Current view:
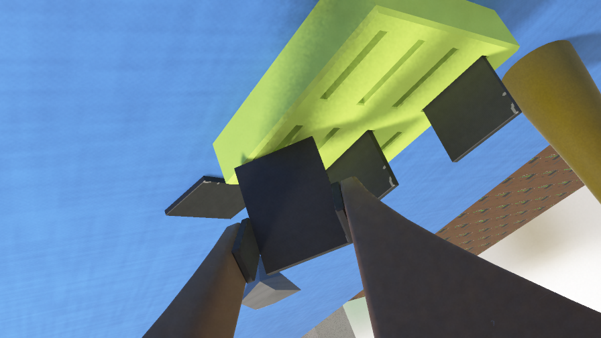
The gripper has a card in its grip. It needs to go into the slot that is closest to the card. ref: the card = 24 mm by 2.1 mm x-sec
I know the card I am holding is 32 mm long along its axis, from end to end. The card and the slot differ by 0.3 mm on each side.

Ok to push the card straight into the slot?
Not yet. Swing the card's back end 2.6 deg right and 2.7 deg to the near side, pivoting on its leading end. Twist it 39.8 deg counterclockwise, as seen from its back end. Move the card 1 mm right and 2 mm to the far side. Then slide it straight in.

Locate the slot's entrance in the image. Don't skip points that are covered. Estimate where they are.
[277, 152]

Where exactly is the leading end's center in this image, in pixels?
[273, 153]

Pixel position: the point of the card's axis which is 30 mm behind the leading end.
[307, 251]

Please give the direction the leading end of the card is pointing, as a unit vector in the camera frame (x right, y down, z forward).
[-0.31, -0.87, 0.38]

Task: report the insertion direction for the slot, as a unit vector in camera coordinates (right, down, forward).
[-0.35, -0.83, 0.43]

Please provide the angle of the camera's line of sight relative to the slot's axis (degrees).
62.6 deg

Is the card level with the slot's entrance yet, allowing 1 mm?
Yes

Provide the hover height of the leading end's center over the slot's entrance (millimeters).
1 mm

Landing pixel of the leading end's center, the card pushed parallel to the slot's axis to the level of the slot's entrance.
[272, 150]

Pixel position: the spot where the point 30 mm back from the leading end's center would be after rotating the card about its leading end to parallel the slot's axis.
[311, 248]

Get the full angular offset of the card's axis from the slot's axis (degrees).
3.8 deg
